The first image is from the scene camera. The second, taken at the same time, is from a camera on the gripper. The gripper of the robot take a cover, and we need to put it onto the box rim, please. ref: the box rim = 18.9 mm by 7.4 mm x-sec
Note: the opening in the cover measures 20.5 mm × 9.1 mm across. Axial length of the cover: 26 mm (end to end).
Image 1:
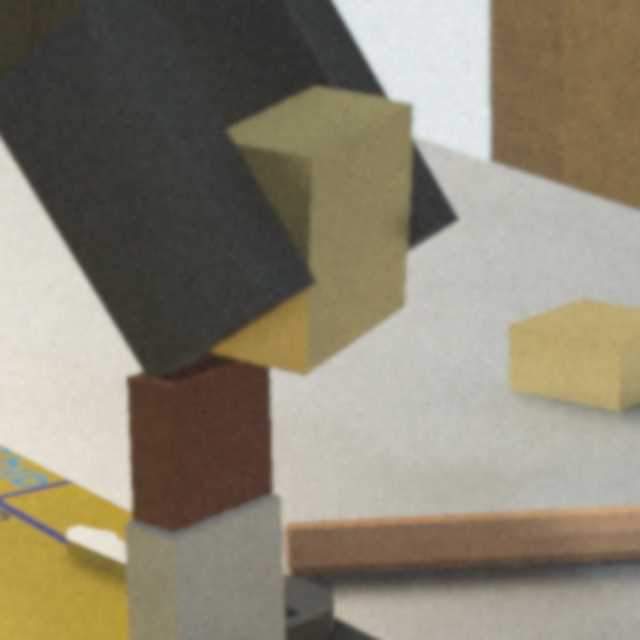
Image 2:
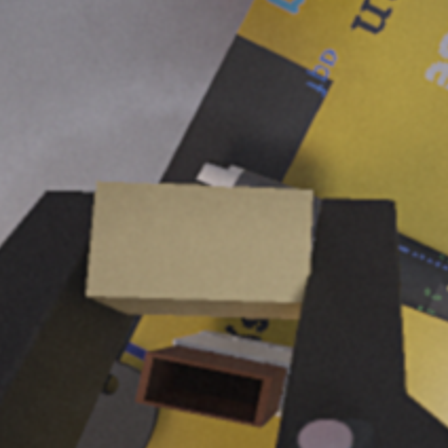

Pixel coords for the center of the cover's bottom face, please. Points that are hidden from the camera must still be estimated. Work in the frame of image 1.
[308, 330]
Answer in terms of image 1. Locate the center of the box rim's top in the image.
[199, 364]
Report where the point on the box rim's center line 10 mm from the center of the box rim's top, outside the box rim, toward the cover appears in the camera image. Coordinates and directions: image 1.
[196, 287]
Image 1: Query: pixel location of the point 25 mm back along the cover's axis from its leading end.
[313, 129]
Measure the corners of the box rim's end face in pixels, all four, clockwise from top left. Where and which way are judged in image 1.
[126, 376], [226, 344], [270, 353], [170, 386]
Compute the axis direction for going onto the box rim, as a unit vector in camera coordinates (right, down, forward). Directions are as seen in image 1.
[0.05, 0.98, 0.21]
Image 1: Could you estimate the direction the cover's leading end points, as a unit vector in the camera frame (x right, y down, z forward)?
[0.02, 0.94, 0.35]
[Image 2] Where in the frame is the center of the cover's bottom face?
[221, 269]
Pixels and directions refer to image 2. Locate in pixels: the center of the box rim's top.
[203, 390]
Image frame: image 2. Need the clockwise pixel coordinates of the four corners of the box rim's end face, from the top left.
[146, 351], [272, 377], [261, 428], [134, 402]
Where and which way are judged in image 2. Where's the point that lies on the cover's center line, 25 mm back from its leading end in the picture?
[203, 243]
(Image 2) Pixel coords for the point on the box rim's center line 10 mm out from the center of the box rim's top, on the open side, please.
[188, 397]
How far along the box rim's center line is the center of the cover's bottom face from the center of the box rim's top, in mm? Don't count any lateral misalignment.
7 mm
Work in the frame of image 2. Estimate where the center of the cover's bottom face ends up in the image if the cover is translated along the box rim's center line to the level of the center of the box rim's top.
[230, 270]
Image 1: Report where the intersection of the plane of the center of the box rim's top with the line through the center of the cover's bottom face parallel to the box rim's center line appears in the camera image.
[309, 388]
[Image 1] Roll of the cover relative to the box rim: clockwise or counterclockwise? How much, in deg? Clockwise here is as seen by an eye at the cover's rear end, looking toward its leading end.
Counterclockwise, 9.9°
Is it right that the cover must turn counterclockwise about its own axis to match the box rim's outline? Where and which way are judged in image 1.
No
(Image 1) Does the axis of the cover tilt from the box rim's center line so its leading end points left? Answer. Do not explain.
Yes
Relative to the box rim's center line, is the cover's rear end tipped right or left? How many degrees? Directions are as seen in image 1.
Right, 2.4°
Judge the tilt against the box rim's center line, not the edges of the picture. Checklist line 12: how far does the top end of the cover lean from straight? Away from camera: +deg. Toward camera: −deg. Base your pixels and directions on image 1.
-8.1°
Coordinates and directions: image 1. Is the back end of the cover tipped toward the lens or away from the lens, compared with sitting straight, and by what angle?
Toward the lens, 8.1°
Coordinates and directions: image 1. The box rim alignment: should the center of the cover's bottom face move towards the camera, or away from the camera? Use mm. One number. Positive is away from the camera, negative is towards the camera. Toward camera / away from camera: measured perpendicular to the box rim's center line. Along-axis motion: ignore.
12
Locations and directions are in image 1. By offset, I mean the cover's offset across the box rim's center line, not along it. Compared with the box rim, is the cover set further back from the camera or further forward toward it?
Further forward
